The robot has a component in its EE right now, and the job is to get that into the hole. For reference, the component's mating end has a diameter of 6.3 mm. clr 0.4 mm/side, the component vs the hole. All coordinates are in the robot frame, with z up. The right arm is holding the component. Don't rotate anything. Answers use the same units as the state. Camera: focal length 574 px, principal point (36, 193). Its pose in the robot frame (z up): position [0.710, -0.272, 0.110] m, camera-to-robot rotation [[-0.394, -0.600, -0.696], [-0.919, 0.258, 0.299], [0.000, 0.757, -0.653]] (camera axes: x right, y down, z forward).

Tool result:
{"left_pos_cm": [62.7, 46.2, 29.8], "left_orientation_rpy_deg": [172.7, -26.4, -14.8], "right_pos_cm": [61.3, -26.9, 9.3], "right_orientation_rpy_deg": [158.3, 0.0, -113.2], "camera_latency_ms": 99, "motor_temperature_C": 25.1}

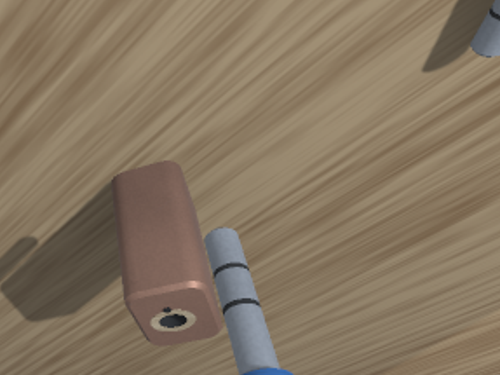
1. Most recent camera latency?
99 ms
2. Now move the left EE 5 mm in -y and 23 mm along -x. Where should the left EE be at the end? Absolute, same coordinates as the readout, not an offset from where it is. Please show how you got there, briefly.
Now at [62.7, 46.2, 29.8]
Move by [-2.3, -0.5, 0.0]
x: 62.7 - 2.3 = 60.4
y: 46.2 - 0.5 = 45.7
z: 29.8 + 0.0 = 29.8
Answer: [60.4, 45.7, 29.8]
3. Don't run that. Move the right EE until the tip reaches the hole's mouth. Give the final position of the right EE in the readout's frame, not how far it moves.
[57.6, -25.2, 9.0]
